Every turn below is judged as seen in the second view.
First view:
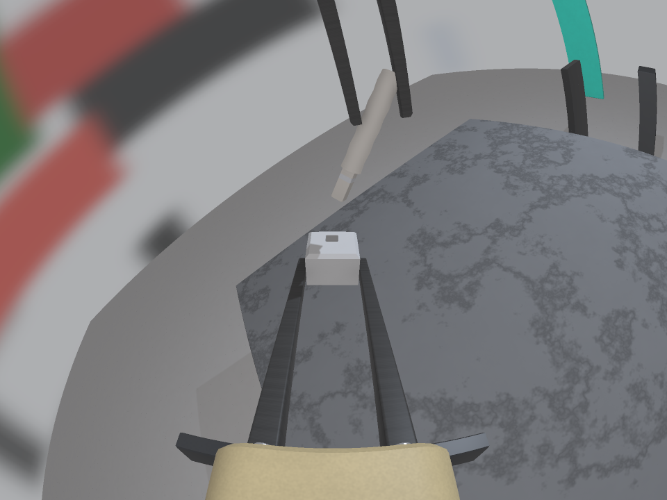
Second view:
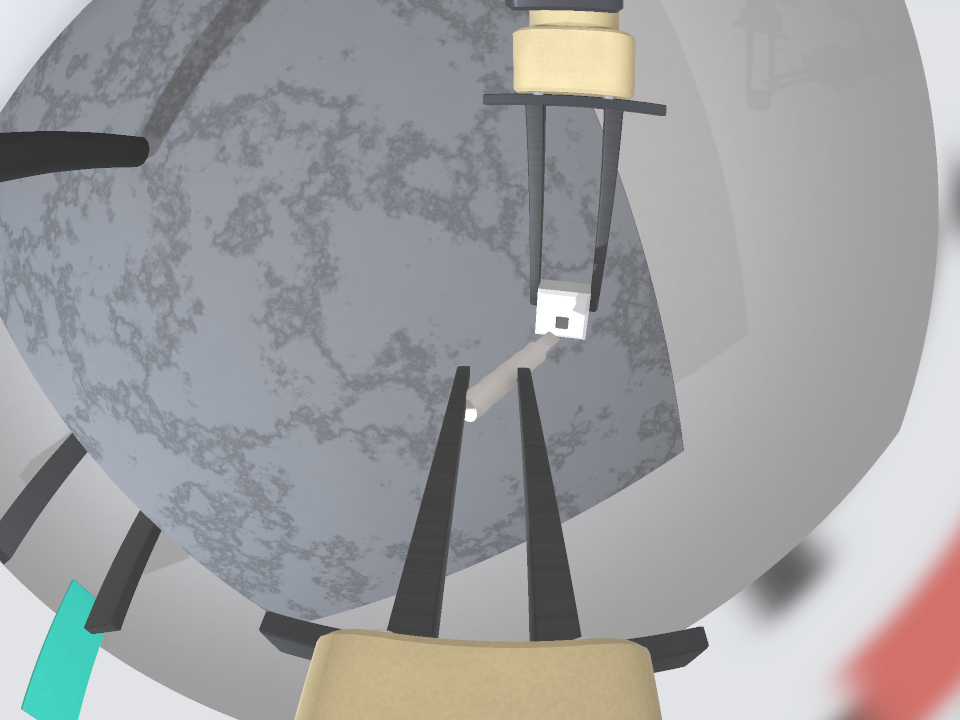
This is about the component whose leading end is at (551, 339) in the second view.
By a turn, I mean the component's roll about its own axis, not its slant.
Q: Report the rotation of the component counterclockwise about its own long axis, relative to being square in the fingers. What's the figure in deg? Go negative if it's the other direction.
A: -24.9

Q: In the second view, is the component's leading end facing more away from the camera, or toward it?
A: away
